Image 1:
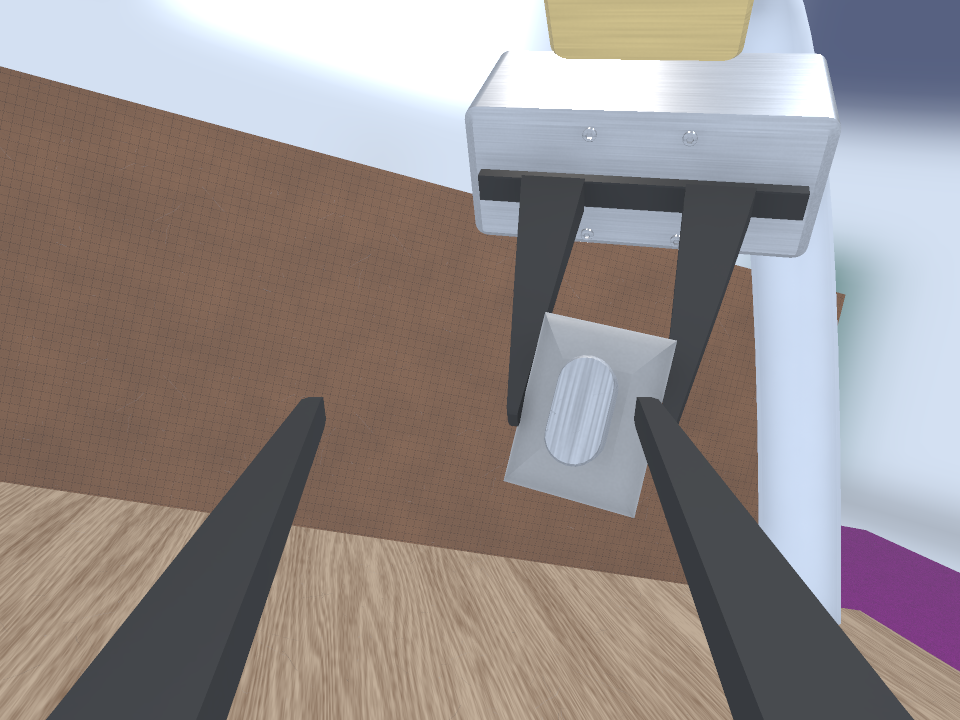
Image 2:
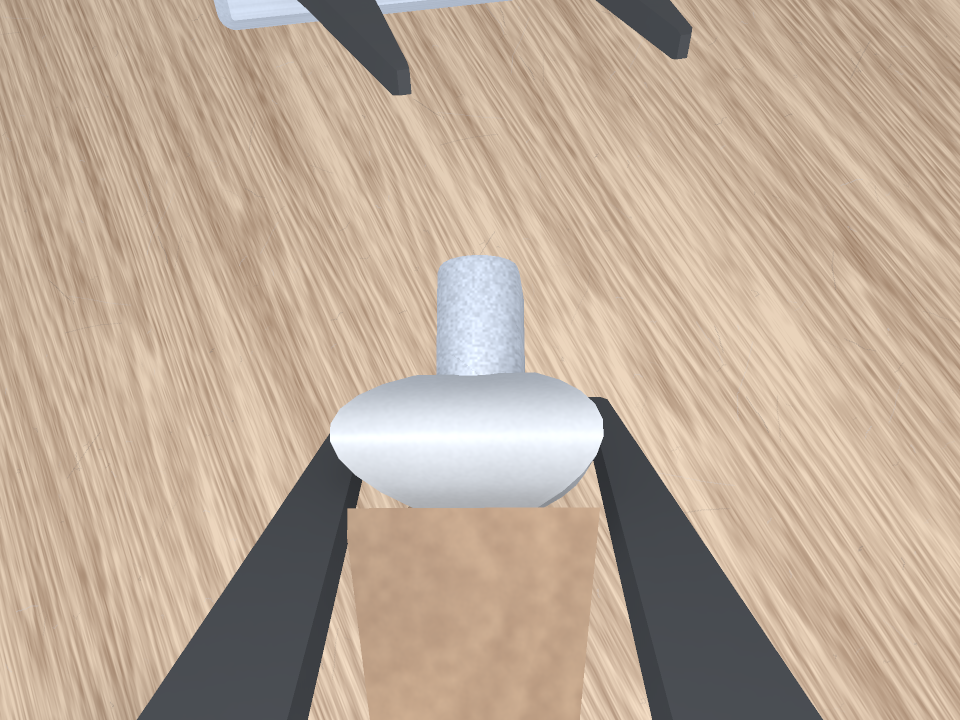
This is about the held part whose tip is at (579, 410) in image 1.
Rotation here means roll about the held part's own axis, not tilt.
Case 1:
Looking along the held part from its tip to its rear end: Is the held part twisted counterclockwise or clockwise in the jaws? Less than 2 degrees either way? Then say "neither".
clockwise
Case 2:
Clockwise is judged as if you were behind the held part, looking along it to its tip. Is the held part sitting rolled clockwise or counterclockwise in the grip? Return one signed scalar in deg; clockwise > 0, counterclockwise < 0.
-6
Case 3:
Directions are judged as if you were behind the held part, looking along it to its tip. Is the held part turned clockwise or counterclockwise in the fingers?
counterclockwise
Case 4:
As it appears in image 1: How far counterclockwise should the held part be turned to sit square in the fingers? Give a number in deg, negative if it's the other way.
6
